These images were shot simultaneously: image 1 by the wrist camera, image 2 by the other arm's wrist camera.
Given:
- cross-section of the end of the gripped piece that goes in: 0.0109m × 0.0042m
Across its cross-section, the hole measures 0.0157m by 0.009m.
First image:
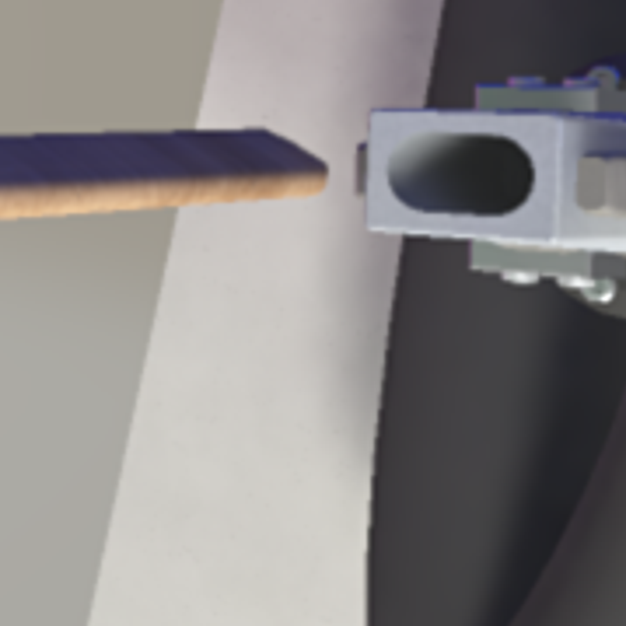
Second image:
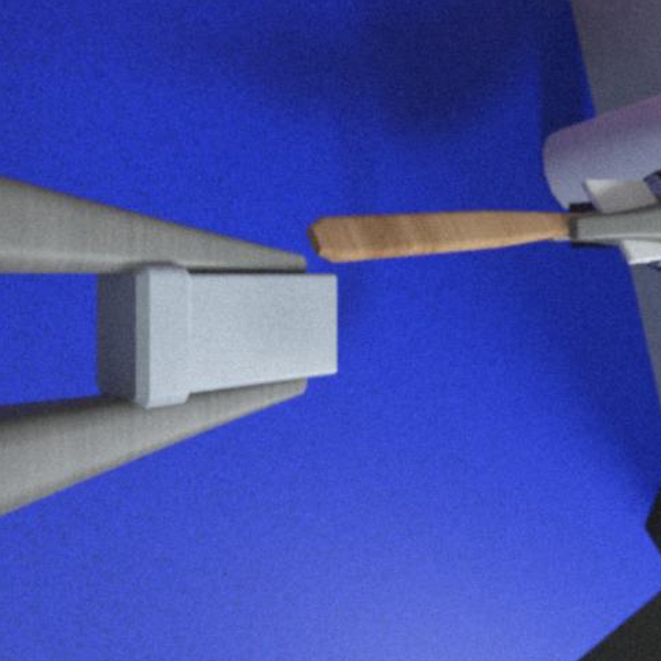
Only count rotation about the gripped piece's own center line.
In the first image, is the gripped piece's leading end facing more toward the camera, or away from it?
away
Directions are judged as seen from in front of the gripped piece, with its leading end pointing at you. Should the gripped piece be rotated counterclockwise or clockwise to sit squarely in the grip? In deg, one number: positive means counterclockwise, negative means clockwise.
-29
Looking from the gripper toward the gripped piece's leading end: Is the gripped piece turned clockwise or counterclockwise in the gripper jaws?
clockwise
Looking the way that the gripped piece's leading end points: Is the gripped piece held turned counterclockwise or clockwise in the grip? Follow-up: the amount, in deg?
29° clockwise
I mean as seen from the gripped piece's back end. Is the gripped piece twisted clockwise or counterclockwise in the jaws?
clockwise
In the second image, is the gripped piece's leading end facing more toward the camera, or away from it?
toward
